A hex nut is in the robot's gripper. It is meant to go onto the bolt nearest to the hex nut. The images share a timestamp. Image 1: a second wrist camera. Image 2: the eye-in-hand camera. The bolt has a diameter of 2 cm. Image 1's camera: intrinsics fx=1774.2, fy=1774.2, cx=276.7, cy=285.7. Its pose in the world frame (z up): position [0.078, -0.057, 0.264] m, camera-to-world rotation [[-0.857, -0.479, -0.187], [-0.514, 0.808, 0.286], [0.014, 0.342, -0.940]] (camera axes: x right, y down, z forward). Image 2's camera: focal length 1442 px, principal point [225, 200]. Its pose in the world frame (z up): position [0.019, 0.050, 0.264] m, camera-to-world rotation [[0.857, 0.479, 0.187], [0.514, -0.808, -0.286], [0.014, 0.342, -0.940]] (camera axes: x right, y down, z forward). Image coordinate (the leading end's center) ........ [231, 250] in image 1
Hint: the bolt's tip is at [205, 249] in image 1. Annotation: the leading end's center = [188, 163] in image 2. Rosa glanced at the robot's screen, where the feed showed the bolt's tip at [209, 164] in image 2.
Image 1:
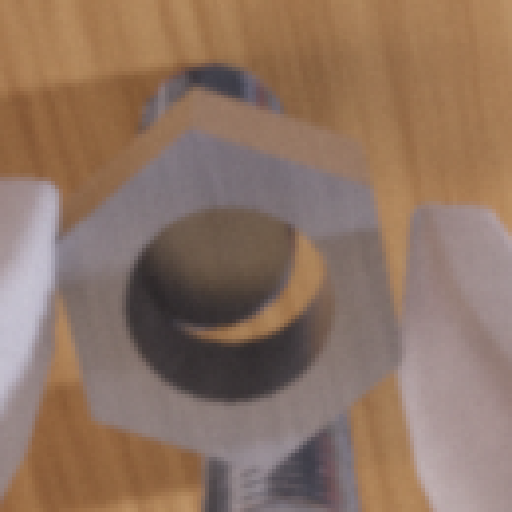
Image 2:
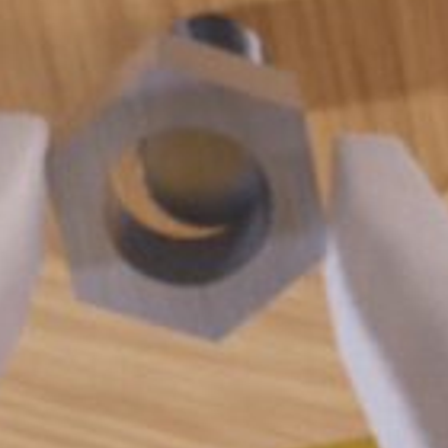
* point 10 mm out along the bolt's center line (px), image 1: [203, 281]
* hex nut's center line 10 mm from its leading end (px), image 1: [230, 282]
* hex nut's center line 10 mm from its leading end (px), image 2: [188, 189]
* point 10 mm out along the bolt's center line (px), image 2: [210, 189]
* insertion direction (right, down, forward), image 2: [-0.01, -0.34, 0.94]
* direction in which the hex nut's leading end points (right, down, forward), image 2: [-0.01, -0.34, 0.94]
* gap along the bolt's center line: 0.2 mm
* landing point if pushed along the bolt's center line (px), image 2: [188, 163]
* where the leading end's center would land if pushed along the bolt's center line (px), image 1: [231, 250]
